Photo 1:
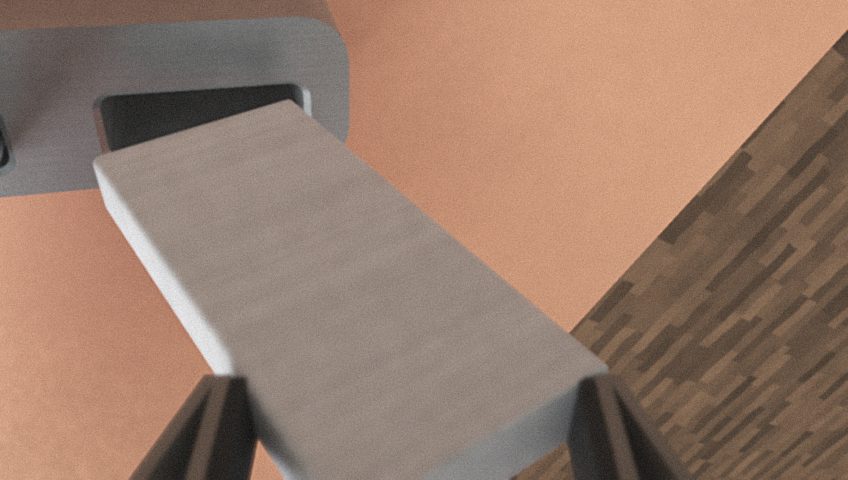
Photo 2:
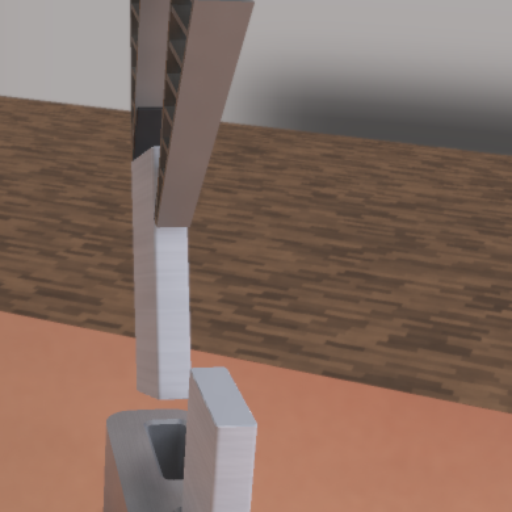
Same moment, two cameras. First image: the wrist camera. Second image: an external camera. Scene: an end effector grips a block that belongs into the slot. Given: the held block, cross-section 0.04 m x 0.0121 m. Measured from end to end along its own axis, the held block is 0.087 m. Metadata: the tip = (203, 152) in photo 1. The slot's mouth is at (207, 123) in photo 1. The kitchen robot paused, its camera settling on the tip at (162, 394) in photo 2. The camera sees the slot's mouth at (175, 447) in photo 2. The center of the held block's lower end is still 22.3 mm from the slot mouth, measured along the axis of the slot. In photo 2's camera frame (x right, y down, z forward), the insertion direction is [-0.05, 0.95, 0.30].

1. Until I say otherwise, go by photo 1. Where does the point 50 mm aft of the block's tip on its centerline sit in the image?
(333, 296)
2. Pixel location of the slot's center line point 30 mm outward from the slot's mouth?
(214, 199)
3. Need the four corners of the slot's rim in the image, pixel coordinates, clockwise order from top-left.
(96, 99), (303, 85), (306, 144), (110, 161)
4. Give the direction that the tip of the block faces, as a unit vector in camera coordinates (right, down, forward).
[-0.58, -0.51, 0.63]
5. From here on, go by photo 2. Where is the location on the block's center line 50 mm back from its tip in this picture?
(159, 256)
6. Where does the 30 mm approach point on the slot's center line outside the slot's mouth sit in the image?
(179, 373)
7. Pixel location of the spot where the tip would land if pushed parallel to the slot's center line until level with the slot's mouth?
(160, 449)
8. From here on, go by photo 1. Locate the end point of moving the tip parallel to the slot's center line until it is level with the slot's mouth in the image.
(199, 99)
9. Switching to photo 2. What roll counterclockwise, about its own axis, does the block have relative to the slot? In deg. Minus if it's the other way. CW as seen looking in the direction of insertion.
+3
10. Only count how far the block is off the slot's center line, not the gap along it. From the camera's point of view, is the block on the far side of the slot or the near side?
The near side
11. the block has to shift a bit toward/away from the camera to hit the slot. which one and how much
away, 2 mm
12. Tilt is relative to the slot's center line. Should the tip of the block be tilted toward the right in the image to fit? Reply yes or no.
no
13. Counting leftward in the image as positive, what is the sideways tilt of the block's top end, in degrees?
4°
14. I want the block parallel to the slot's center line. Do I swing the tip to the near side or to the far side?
far side
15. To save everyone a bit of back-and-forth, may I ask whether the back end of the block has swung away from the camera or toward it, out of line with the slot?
Away
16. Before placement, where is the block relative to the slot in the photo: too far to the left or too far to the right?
It's too far to the left.
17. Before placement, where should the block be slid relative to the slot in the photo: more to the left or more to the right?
It should be slid more to the right.
